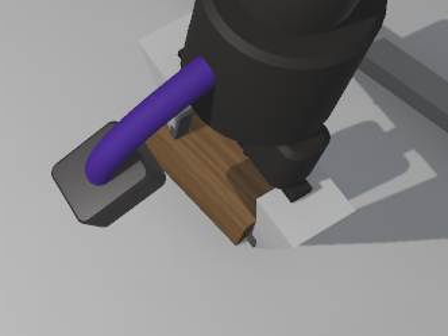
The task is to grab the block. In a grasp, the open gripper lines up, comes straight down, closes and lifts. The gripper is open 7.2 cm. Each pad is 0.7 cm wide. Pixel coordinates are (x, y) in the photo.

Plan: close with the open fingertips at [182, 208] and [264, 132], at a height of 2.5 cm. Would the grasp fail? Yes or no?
No
